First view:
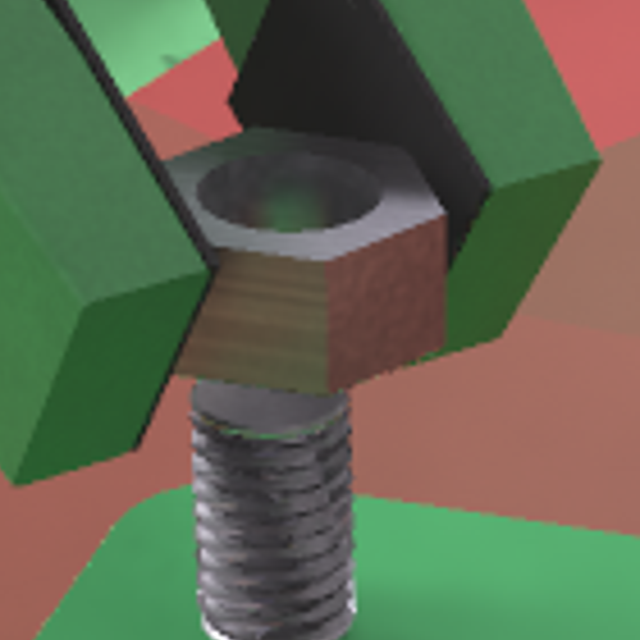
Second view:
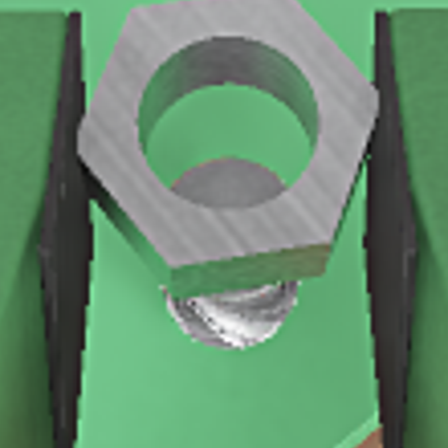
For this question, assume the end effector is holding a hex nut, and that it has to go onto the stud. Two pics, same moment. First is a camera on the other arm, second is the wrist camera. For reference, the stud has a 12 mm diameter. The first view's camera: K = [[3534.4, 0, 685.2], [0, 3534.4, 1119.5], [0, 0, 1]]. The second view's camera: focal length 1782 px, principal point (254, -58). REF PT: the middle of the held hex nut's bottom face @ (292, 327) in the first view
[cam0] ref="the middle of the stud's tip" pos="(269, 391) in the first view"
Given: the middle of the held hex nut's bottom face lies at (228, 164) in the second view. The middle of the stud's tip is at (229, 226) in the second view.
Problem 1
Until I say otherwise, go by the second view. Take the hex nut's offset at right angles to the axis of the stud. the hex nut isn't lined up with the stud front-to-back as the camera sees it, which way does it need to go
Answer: forward, toward the camera

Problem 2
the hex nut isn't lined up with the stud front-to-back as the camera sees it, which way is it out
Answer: back, away from the camera

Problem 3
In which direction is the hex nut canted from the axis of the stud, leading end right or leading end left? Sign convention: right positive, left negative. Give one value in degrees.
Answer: 0

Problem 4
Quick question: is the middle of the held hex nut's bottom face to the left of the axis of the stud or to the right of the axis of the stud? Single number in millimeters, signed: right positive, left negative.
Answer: -0.1

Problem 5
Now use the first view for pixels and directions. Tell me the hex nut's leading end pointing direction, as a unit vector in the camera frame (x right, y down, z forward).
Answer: [-0.05, 0.78, 0.63]

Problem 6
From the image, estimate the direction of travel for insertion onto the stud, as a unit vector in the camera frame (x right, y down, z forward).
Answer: [-0.05, 0.78, 0.63]

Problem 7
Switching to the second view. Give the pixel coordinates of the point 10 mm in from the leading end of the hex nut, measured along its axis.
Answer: (228, 122)

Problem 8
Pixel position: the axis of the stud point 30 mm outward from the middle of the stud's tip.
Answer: (230, 100)

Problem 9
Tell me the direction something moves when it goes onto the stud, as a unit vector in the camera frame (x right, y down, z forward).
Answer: [-0.01, 0.41, 0.91]

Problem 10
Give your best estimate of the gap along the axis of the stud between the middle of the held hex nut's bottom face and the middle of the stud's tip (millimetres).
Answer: 6.3 mm

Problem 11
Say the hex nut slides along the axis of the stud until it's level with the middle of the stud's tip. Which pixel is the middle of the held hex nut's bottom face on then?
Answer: (228, 188)

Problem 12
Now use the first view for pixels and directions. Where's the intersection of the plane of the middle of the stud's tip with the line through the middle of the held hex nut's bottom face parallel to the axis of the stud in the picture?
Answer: (295, 408)

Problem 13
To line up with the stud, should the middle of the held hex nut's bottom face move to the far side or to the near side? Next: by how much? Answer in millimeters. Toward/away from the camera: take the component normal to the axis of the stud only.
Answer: far side, 2.6 mm

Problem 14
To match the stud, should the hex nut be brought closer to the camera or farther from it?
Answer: Farther
